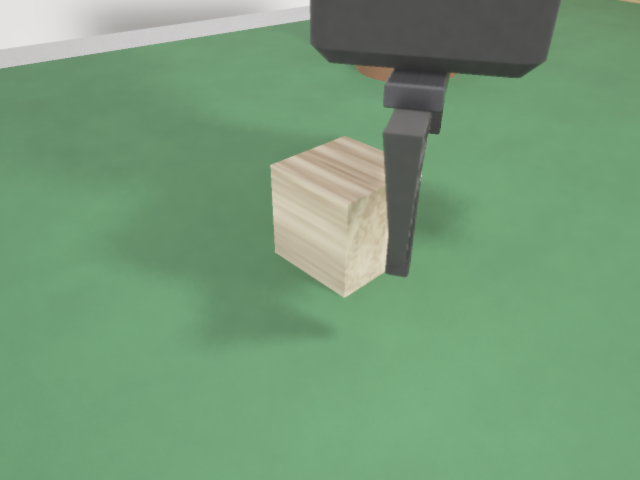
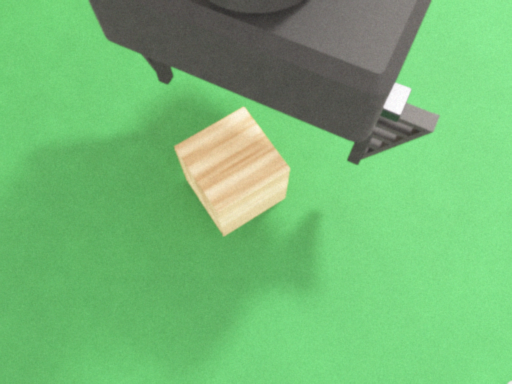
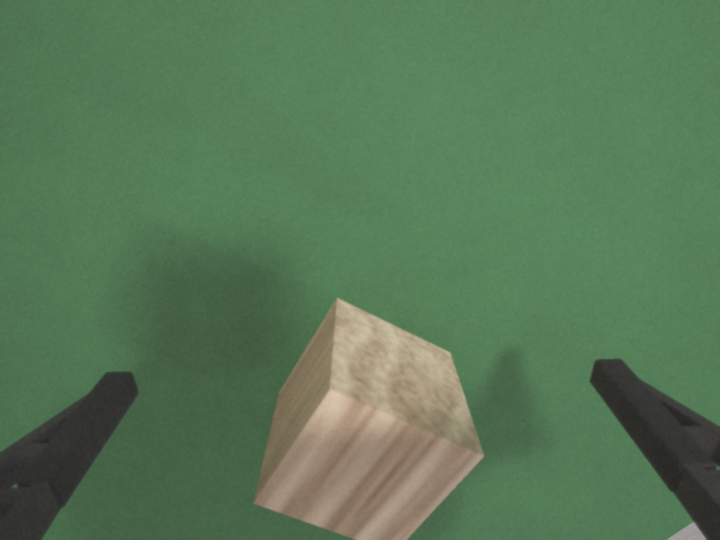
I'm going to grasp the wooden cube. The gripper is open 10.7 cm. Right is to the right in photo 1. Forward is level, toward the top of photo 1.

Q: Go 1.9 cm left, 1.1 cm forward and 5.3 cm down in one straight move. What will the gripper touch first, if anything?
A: The table
